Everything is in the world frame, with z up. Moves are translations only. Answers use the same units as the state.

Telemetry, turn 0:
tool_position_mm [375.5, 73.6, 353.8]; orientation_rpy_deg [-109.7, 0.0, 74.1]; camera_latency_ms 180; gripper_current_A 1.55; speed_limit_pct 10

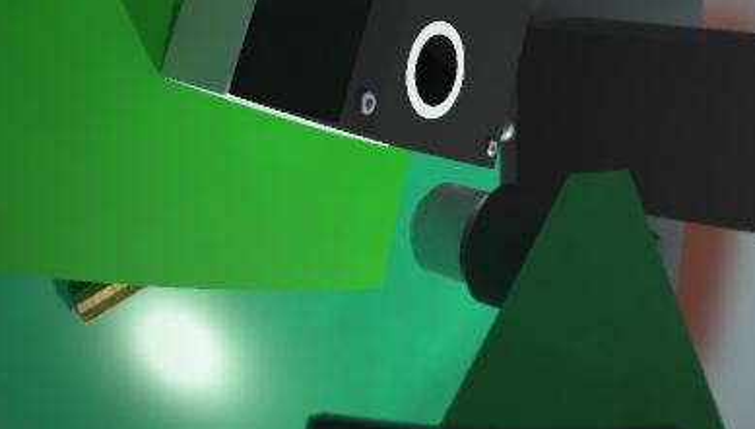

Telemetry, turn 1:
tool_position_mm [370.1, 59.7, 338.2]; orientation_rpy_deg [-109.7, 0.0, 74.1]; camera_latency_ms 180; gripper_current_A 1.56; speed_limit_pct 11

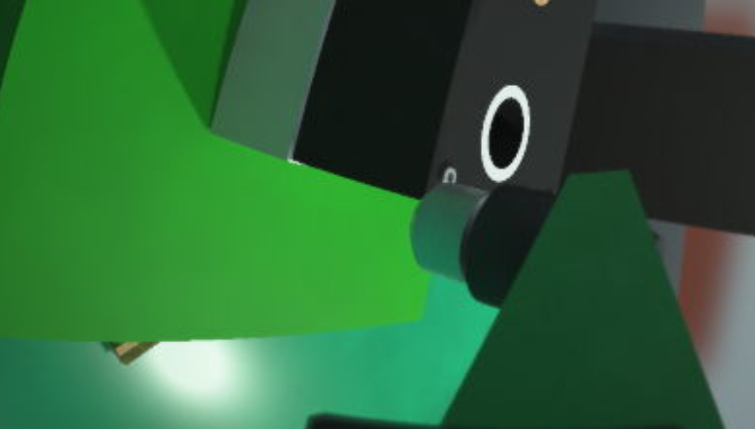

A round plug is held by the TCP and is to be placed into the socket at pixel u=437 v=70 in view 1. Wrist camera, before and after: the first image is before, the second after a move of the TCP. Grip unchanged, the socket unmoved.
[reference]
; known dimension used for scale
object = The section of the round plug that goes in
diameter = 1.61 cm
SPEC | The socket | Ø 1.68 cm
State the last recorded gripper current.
1.56 A
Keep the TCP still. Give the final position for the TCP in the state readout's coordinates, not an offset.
[370.1, 59.7, 338.2]
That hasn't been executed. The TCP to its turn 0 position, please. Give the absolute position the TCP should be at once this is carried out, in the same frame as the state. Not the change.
[375.5, 73.6, 353.8]
